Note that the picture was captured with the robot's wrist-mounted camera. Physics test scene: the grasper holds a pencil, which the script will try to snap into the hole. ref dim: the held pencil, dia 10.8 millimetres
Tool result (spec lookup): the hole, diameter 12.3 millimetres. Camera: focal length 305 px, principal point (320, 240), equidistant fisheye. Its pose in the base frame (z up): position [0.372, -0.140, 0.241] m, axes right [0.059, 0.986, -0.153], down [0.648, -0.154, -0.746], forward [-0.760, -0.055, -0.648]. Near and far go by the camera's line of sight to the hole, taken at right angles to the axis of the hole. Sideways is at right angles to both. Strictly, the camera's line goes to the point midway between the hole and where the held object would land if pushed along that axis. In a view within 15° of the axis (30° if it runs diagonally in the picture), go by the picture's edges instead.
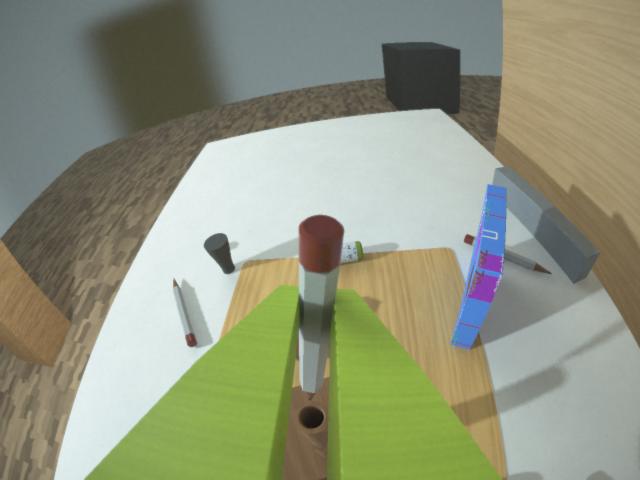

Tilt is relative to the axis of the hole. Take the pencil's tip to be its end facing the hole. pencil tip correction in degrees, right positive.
11
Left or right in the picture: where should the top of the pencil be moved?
Left
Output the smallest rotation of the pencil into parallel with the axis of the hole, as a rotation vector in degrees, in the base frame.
[12, 0, 0]
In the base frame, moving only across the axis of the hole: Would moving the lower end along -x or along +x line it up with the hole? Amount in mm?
9.5 mm +x
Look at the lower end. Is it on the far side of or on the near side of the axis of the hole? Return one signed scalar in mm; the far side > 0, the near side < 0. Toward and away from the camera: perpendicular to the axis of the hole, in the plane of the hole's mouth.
8.5
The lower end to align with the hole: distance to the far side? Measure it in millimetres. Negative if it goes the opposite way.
-8.5
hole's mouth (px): (311, 417)
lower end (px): (310, 399)
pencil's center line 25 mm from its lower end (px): (311, 381)
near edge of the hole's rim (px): (317, 426)
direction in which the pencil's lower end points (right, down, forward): [-0.05, 0.77, 0.64]
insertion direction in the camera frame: [0.15, 0.75, 0.65]
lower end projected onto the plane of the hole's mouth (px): (310, 400)
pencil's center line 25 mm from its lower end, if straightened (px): (299, 382)
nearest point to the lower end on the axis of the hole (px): (311, 416)
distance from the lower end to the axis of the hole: 9.5 mm
